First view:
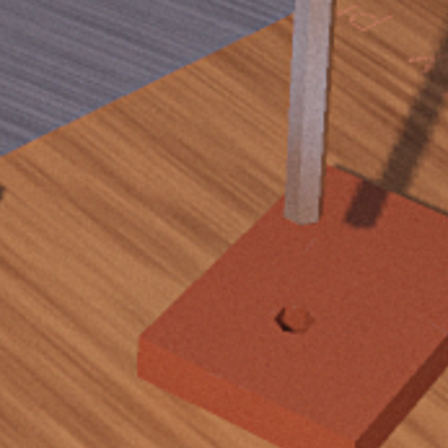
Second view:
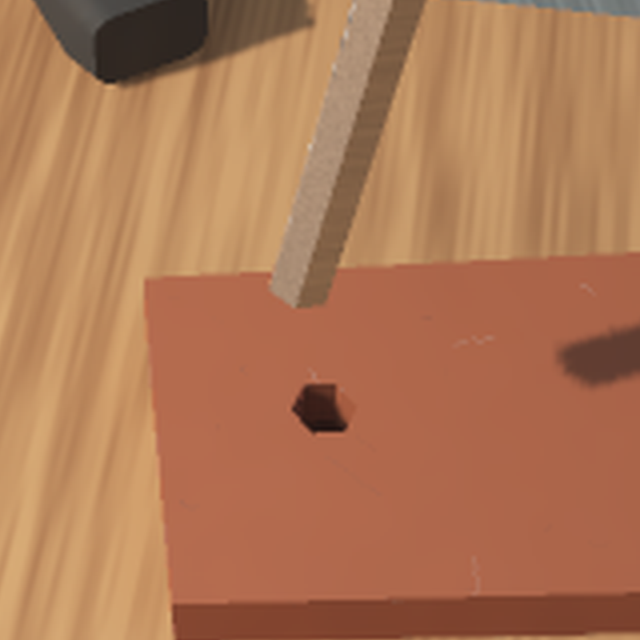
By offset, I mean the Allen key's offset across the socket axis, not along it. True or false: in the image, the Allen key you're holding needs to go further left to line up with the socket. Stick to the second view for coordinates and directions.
False
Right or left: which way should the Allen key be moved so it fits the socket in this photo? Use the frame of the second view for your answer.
right
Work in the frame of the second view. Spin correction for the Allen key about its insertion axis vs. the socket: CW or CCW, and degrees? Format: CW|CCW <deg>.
CW 14.5
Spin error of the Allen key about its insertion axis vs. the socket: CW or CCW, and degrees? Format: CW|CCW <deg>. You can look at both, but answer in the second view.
CCW 14.5
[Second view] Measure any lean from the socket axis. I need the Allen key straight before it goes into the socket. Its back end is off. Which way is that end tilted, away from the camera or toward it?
Away from the camera.
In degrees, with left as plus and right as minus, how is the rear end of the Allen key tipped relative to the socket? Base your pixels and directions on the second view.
-9.8°
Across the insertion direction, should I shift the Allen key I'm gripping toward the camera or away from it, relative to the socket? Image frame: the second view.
I should shift it away from the camera.
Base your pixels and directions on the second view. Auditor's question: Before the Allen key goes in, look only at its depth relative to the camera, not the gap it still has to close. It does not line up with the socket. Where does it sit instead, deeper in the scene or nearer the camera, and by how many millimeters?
Nearer the camera, 2.6 mm
